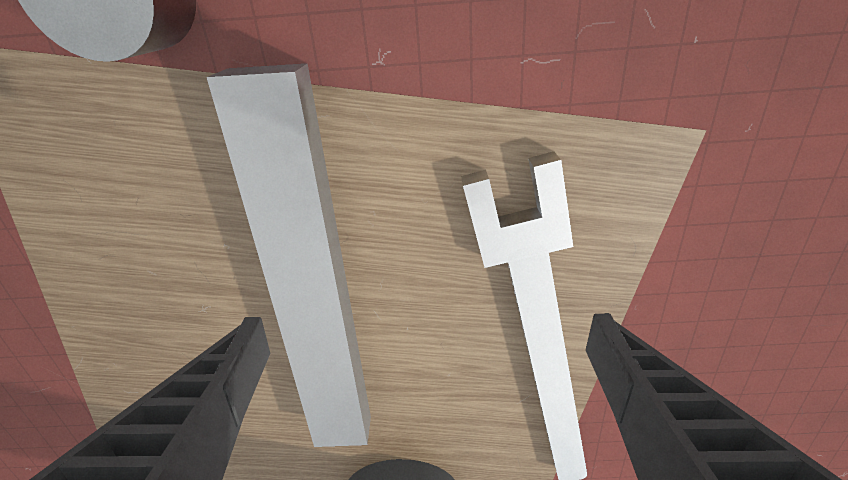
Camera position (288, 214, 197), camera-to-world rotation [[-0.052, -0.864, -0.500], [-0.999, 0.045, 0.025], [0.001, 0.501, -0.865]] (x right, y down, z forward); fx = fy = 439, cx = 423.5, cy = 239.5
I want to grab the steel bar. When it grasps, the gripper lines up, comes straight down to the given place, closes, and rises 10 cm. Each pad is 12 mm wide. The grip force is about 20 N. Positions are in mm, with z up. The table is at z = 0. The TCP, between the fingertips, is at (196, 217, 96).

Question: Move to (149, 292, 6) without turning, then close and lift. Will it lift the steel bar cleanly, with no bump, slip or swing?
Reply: Yes.
